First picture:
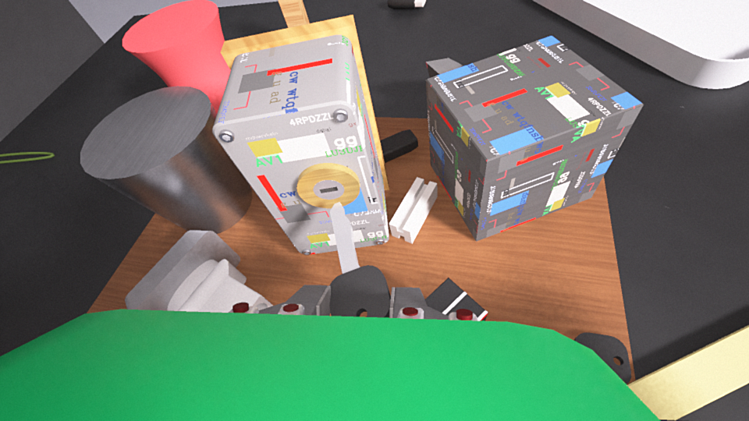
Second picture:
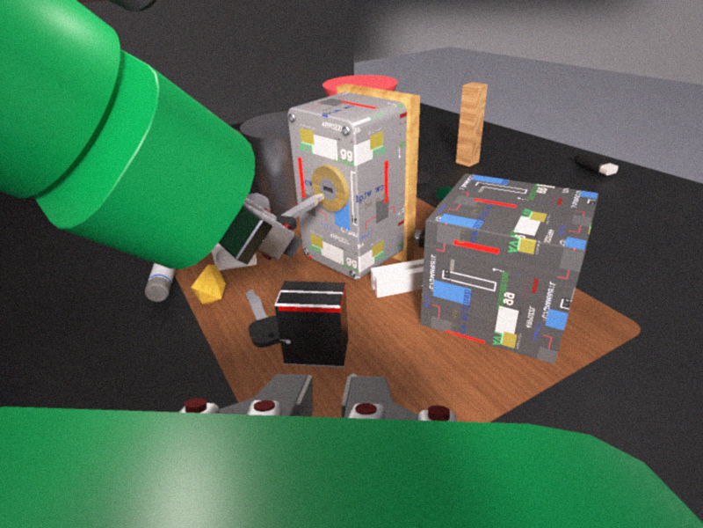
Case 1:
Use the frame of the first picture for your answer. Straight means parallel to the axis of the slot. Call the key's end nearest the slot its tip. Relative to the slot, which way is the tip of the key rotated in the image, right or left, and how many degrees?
Left, 9 degrees
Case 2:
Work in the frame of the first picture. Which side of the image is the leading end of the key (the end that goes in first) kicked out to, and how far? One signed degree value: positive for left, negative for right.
9°
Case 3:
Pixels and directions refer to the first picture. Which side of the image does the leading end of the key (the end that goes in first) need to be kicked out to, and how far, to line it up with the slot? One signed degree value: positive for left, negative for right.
-9°
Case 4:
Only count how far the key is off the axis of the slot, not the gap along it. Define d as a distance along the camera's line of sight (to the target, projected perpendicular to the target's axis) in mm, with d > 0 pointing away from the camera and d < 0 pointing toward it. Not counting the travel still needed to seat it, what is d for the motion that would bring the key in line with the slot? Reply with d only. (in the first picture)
1.3
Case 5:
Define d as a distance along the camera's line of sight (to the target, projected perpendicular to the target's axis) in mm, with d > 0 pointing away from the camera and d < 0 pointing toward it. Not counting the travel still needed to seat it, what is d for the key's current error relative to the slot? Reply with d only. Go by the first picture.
-1.3
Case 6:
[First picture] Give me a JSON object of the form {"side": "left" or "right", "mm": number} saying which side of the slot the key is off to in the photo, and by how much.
{"side": "right", "mm": 4.1}
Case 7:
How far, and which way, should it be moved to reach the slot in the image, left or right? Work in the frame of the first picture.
4.1 mm left
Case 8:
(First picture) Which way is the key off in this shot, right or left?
It's off to the right.
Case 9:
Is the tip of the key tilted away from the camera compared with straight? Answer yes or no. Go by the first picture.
yes
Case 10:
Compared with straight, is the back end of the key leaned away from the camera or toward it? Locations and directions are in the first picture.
Toward the camera
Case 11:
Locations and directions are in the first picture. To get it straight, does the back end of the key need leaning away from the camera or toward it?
Away from the camera
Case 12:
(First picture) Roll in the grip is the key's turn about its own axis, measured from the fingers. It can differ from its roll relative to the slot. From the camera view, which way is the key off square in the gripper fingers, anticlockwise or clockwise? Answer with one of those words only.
anticlockwise
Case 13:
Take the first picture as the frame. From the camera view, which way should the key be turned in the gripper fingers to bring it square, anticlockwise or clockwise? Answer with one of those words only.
clockwise
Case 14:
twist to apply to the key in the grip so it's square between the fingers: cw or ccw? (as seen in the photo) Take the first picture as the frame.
cw
